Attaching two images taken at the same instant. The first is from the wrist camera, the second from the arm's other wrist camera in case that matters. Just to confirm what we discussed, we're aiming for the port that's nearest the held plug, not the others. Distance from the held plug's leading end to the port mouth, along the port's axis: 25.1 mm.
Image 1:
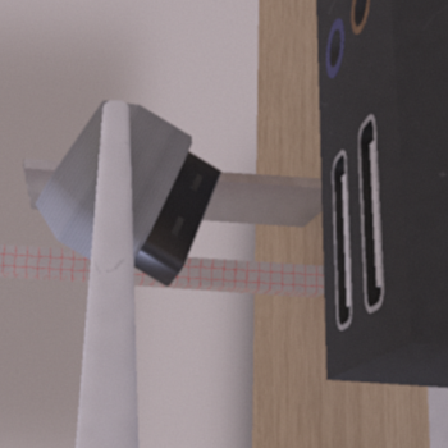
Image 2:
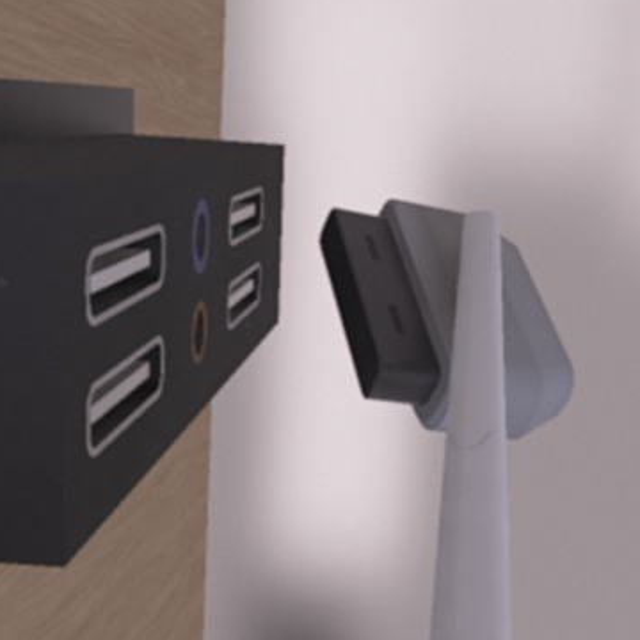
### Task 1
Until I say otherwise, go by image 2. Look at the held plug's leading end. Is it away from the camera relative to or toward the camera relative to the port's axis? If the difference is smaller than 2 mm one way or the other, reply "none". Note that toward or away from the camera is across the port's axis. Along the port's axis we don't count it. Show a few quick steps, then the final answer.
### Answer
Image 2: leading end at (346, 297), port at (129, 270)
Image 1: leading end at (196, 225), port at (341, 238)
Let g be the gap along the axis, d the offset away from image 2's camera, and s the offset downward in image 2
s ≈ 1.4 mm
In image 2 it looks 24.3 mm out along the axis: 0.96 g + 0.27 d = 24.3
In image 1 it looks -0.5 mm across the axis (down is positive): -0.99 d - 0.16 s = -0.5
Solving: g = 25.2 mm, d = 0.3 mm
So: none
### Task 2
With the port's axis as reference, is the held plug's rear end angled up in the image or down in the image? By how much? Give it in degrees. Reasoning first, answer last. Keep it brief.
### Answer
Leading end at (346, 297)
20 mm back along its center line: (496, 321)
If it were straight, that would be at (519, 308)
The difference has a component of 15.1 px down in the image
At about 8.38 px/mm, that's 15.1 / 8.38 = 1.8 mm
Its rear end leans asin(1.8 / 20) = 5° that way, so its leading end points up in the image
So: down, 5 deg
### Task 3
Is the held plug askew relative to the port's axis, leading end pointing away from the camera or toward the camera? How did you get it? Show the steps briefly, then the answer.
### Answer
If it were straight, the held plug would be seen about 85° from end-on
It's seen about 112° from end-on
Its rear end leans 112 - 85 = 27° away from the camera, so its leading end points toward the camera
So: toward
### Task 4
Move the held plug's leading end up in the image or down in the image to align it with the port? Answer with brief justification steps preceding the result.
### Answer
Leading end at (346, 297), port at (129, 270)
Gap along the axis ≈ 25.1 mm
Pushed straight in, it lands at (129, 282)
Its miss has a component of 12.3 px down in the image
Scale that way ≈ 8.69 px/mm
Offset = 12.3 / 8.69 = 1.4 mm
So: up
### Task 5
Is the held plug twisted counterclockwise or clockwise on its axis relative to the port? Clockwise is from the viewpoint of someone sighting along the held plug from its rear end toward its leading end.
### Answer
counterclockwise
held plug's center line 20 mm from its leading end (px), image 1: (95, 164)
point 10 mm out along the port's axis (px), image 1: (283, 234)
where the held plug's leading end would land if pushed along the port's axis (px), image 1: (344, 235)
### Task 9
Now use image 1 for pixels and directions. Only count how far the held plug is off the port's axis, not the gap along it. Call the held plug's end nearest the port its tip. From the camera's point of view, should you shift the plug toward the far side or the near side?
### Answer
The far side
